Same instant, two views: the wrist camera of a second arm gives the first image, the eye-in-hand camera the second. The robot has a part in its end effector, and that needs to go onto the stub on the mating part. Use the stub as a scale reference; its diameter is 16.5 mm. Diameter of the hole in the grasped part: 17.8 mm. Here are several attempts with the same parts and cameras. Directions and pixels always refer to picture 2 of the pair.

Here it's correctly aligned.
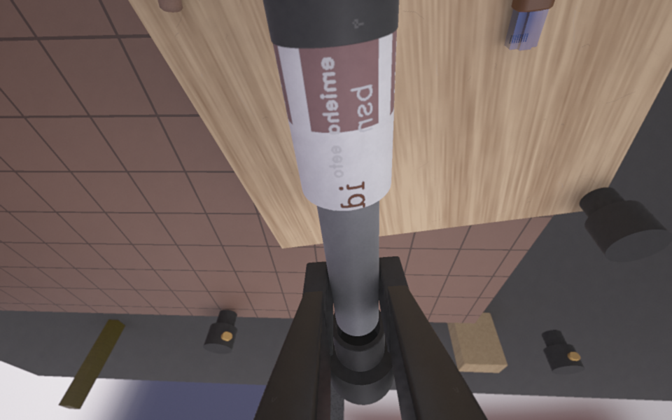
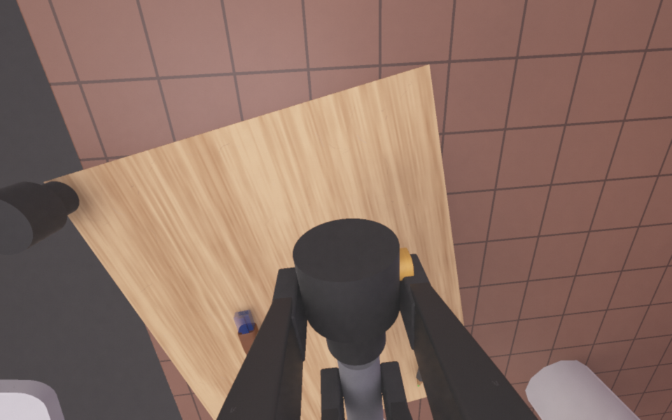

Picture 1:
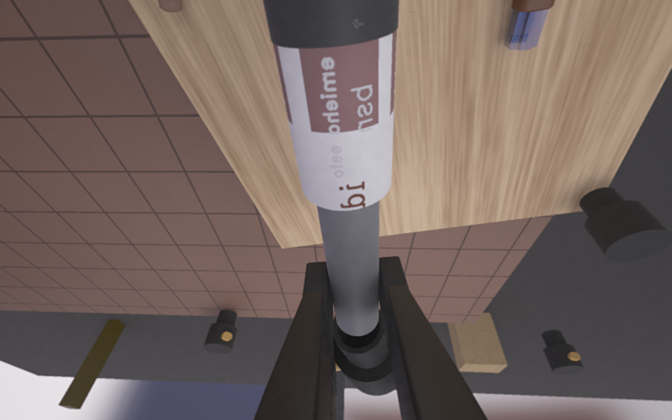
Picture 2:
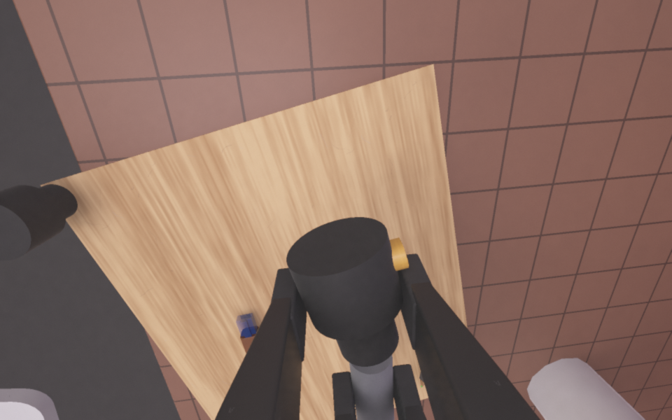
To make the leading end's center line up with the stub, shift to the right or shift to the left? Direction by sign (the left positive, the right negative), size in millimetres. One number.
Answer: 0.0
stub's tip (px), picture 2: (369, 353)
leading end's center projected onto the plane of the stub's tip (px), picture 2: (369, 353)

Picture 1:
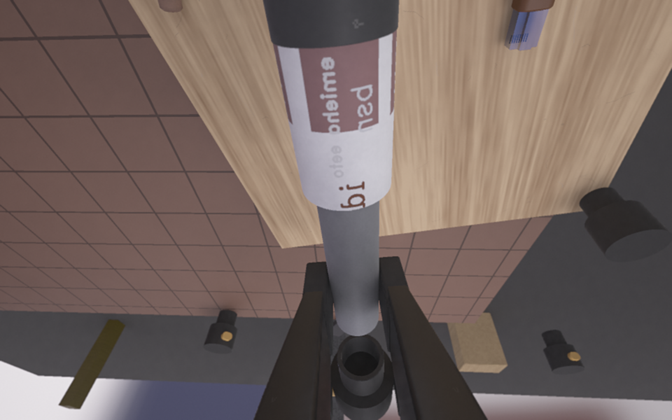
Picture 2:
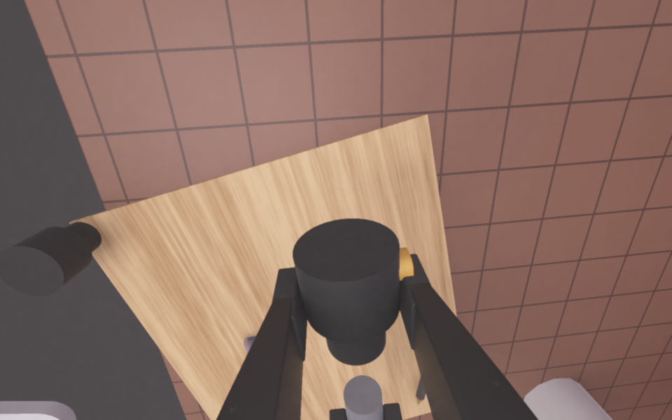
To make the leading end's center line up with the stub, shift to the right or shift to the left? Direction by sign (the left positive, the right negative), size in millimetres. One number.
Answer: 0.0
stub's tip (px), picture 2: (362, 393)
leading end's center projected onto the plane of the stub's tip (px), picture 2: (362, 393)

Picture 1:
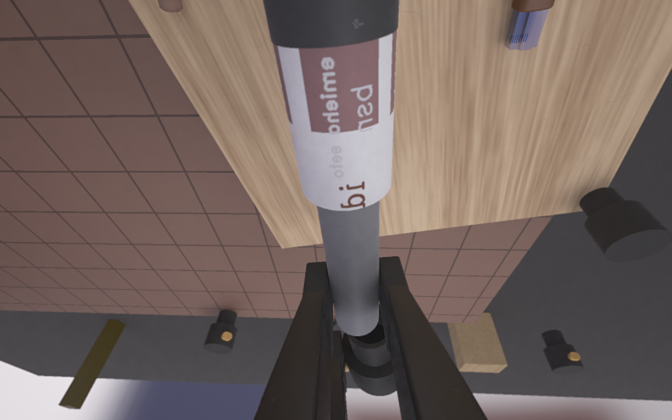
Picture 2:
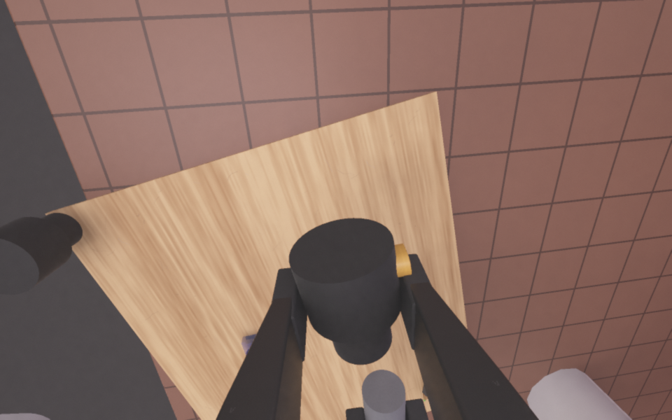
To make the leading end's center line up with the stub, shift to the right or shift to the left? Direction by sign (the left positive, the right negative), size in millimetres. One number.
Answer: -6.2
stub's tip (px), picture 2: (383, 390)
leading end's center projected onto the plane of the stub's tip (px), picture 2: (365, 373)
